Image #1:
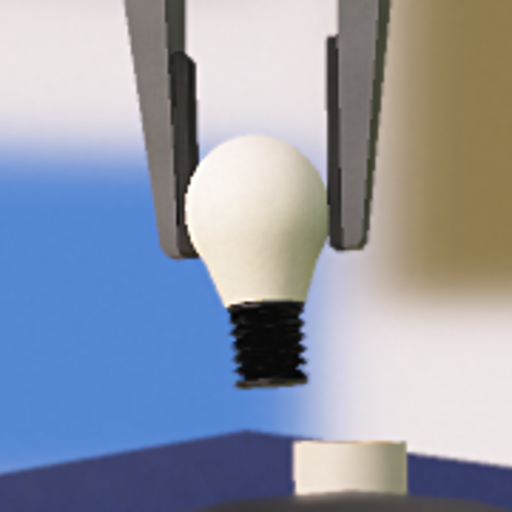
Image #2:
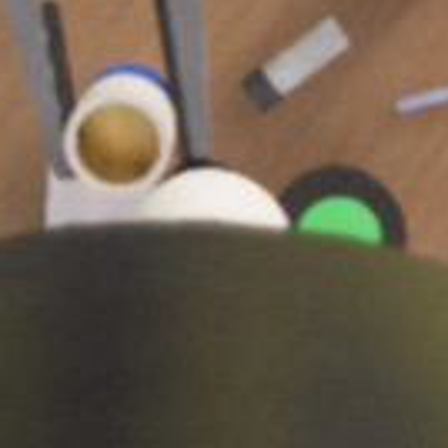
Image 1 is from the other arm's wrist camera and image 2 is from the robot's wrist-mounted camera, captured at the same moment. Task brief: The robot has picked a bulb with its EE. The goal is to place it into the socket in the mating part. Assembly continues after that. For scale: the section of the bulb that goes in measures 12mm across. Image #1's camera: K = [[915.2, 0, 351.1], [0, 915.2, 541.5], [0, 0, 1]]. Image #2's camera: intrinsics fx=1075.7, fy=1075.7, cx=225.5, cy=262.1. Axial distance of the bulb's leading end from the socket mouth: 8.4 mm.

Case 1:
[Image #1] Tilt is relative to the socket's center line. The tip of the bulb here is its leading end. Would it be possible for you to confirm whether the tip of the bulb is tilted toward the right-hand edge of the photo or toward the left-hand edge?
It is tilted toward the right-hand edge.

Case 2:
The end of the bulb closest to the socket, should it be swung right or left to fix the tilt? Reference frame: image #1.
It should be swung left.

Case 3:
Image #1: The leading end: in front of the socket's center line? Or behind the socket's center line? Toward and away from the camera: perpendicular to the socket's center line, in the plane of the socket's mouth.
Behind

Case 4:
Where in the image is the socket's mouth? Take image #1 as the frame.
[350, 441]

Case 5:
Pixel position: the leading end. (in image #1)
[271, 386]

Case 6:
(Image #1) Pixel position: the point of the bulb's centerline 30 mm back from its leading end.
[256, 182]

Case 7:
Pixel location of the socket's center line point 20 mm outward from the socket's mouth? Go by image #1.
[348, 300]

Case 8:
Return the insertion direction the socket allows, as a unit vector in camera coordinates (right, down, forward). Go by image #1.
[0.01, 0.99, 0.13]

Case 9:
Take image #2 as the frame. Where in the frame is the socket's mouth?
[117, 144]

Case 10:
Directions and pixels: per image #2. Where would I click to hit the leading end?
[201, 194]

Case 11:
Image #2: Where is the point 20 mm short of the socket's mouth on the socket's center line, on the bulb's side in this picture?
[104, 182]

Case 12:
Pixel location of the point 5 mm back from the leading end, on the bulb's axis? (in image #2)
[202, 204]

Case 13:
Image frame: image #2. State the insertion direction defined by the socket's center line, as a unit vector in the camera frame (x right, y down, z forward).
[0.00, -0.37, 0.93]

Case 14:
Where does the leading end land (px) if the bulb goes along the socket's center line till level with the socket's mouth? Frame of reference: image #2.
[202, 177]

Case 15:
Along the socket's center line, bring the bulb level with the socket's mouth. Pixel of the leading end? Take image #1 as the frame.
[273, 441]
